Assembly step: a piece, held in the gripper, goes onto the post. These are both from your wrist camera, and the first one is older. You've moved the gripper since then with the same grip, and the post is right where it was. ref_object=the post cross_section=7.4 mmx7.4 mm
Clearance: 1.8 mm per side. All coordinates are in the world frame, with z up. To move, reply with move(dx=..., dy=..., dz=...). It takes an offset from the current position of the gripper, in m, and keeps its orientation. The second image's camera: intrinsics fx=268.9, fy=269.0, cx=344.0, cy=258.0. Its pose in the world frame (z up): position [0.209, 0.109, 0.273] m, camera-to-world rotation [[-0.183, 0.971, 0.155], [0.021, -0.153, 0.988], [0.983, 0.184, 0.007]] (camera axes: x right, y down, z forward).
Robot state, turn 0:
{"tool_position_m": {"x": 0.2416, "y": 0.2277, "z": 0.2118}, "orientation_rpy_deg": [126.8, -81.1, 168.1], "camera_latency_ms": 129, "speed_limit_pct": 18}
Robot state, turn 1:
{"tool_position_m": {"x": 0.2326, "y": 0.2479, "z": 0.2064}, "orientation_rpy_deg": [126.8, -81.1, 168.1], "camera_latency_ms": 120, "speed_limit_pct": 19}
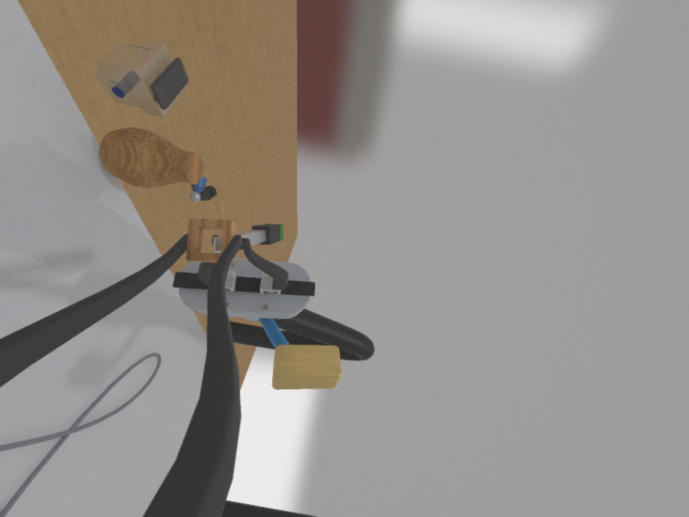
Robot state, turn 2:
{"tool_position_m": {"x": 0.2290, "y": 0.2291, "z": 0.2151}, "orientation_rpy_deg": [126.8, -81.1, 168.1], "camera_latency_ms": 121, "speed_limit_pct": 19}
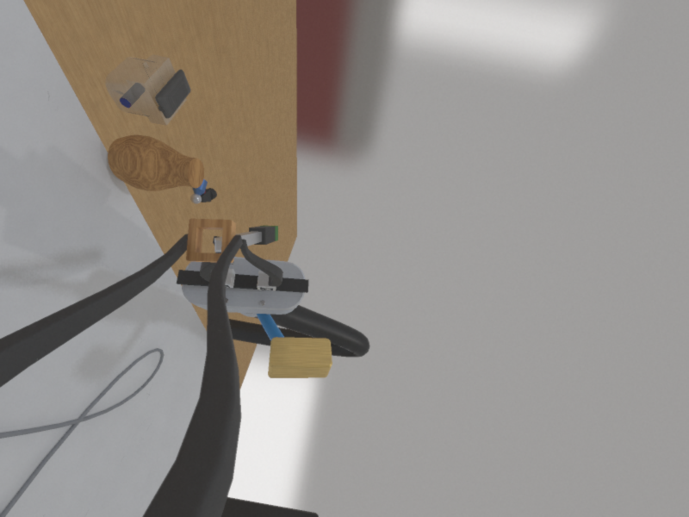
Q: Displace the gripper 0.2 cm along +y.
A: move(dx=0.0000, dy=0.0020, dz=0.0000)
